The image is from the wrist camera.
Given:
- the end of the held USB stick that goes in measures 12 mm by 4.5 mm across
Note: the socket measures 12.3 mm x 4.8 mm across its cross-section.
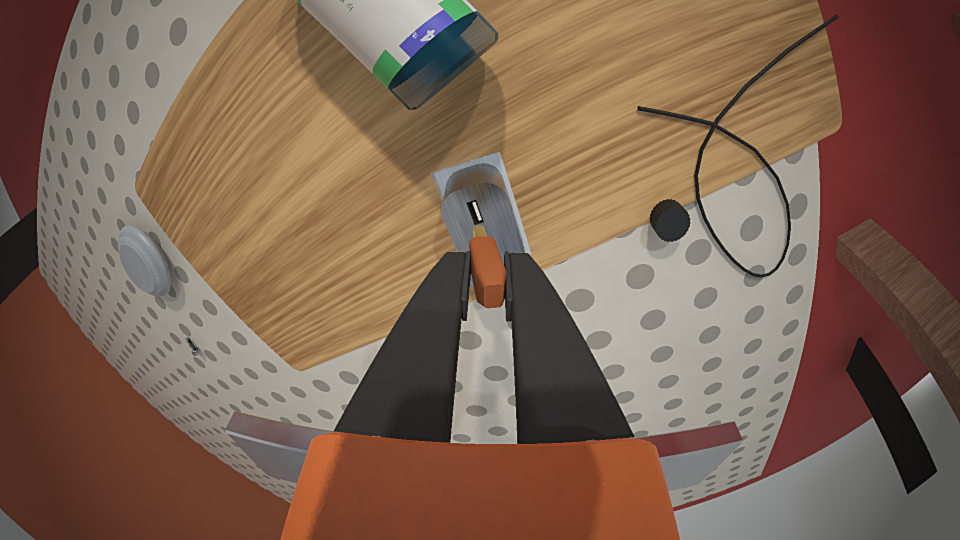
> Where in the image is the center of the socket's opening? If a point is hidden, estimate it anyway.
[475, 212]
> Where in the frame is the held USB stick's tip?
[478, 238]
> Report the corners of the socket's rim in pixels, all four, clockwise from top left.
[466, 202], [475, 199], [484, 222], [474, 225]
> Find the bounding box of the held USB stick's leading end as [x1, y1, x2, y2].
[472, 225, 483, 252]
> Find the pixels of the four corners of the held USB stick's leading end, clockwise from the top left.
[472, 226], [483, 225], [483, 251], [473, 252]
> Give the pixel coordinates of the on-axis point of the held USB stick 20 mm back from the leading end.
[484, 262]
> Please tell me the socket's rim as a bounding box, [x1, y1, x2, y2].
[466, 199, 484, 225]
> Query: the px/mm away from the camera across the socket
1.9
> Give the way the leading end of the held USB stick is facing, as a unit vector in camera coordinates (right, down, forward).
[-0.12, -0.51, 0.85]
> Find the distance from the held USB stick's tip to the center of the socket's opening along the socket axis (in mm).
22.9 mm
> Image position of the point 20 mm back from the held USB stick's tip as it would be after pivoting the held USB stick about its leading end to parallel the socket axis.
[479, 264]
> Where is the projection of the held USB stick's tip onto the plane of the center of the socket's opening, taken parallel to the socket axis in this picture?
[477, 216]
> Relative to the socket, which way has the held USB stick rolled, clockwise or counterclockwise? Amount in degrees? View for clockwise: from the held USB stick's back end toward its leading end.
clockwise, 18°
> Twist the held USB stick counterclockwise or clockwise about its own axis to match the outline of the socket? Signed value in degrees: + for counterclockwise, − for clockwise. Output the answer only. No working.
18
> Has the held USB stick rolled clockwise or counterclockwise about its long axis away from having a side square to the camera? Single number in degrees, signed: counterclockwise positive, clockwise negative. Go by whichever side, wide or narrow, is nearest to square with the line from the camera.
-13
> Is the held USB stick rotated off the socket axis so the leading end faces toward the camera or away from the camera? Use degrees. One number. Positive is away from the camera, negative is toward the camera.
2
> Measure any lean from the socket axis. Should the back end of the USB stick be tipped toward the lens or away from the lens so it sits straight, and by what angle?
Away from the lens, 2°
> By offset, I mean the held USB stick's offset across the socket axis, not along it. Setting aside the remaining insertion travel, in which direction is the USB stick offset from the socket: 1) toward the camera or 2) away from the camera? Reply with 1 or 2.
2
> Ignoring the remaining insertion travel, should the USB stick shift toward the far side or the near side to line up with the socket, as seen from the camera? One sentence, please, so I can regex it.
It should shift toward the near side.
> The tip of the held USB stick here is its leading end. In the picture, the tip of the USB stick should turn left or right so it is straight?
right
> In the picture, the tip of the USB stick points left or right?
left
